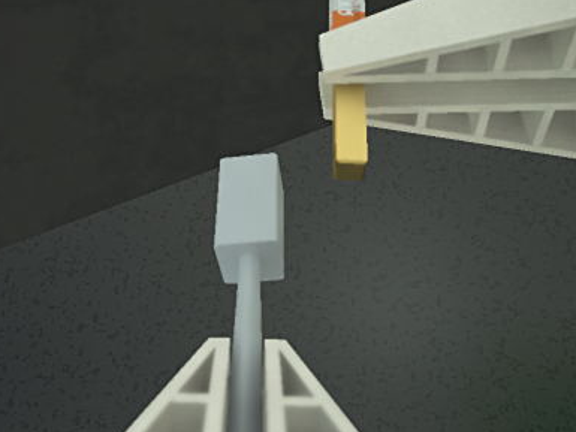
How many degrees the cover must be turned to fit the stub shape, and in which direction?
10° clockwise
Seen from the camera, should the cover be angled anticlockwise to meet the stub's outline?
No
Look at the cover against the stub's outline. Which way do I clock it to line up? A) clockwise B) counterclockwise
A
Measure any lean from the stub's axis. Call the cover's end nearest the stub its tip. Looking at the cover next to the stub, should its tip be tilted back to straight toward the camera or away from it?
Its tip should be tilted back toward the camera.
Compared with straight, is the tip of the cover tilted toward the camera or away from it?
The tip is tilted 6° away from the camera.
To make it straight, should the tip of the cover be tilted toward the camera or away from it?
The tip should be tilted 6° toward the camera.
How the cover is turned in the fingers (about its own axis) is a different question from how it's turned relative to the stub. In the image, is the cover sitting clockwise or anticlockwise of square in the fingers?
anticlockwise
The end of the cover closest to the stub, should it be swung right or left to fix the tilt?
It should be swung right.
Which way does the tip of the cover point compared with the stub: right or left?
Left
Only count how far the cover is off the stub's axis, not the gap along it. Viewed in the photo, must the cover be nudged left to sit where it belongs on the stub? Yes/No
No
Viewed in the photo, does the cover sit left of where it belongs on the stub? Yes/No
Yes
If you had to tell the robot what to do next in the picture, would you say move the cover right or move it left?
I'd say move it right.
